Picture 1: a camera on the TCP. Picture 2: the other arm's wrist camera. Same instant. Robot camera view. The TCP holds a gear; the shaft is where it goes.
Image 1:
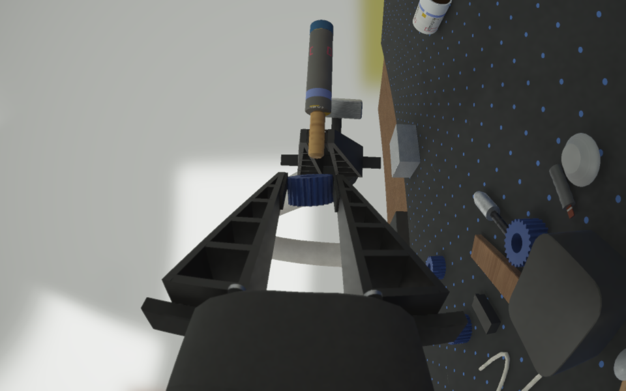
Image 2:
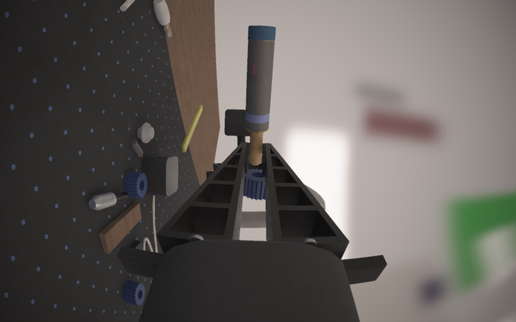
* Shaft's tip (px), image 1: (316, 157)
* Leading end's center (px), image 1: (309, 176)
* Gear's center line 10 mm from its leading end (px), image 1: (310, 191)
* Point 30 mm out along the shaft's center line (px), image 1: (313, 204)
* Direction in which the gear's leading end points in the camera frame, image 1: [-0.05, -0.99, -0.15]
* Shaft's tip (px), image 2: (255, 163)
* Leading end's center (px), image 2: (258, 174)
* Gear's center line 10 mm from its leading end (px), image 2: (257, 185)
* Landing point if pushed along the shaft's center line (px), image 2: (259, 162)
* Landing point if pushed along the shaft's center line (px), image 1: (310, 157)
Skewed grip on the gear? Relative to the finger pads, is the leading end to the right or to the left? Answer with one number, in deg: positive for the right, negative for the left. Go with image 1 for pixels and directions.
-6
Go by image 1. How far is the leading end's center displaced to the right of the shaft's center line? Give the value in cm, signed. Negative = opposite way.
-0.36
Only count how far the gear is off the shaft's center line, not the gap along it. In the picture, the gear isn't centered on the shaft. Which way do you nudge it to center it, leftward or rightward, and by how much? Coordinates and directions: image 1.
Rightward, 3.6 mm
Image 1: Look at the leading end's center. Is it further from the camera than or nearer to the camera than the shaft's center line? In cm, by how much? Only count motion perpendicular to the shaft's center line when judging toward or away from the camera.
0.03 cm nearer
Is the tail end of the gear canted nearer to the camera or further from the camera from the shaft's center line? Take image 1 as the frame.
Further
